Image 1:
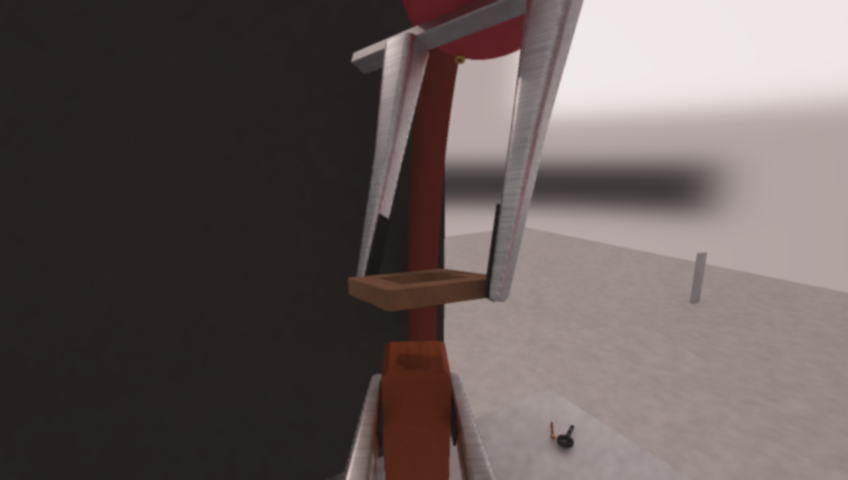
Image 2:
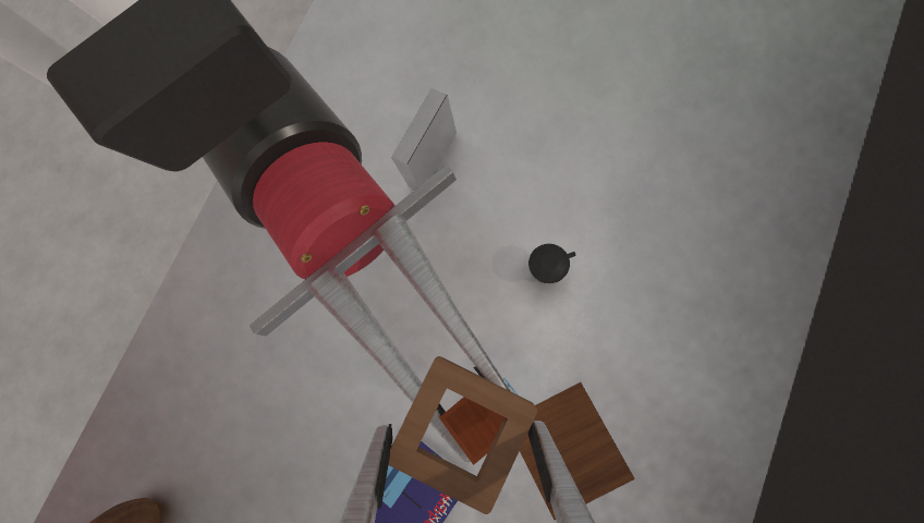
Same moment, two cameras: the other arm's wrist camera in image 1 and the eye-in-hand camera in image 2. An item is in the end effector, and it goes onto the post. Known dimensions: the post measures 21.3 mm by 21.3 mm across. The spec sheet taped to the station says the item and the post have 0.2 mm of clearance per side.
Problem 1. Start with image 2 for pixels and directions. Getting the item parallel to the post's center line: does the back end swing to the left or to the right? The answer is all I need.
Left

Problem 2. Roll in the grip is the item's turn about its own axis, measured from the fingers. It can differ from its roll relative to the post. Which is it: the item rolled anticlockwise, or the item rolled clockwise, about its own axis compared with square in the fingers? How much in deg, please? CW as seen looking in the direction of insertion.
Clockwise, 28°

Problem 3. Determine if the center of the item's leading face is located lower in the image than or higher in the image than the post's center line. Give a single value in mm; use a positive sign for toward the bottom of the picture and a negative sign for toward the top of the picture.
0.1

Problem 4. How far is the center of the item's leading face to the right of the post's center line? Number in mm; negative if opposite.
-2.4

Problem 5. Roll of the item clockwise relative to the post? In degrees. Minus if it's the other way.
-24

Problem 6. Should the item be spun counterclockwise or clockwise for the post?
Clockwise

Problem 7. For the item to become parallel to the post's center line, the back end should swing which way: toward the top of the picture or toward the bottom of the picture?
Up

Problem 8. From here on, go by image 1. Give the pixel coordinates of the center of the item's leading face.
(421, 294)

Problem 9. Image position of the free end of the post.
(415, 354)

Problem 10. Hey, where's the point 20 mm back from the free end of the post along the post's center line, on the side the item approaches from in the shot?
(415, 298)

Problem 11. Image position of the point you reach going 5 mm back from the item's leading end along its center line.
(421, 278)

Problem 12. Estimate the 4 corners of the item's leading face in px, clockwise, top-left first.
(347, 294), (444, 283), (507, 295), (388, 312)

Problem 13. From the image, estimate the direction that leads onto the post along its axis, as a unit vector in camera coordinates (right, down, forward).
[0.00, 0.96, 0.27]

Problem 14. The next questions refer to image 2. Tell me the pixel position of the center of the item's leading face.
(461, 430)

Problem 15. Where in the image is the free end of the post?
(476, 423)

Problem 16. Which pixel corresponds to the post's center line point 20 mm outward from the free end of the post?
(469, 429)

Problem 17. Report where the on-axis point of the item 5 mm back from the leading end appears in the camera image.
(462, 434)

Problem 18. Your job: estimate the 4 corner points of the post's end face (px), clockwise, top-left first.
(445, 419), (479, 389), (509, 427), (473, 458)

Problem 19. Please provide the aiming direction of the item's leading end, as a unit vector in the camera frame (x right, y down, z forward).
[-0.02, 0.09, 1.00]

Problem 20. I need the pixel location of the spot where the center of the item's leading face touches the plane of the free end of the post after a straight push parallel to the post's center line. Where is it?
(470, 423)

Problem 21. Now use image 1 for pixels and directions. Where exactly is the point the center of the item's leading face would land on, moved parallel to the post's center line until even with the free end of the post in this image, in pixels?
(421, 356)

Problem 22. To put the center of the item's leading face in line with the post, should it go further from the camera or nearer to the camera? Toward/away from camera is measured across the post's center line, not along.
Further
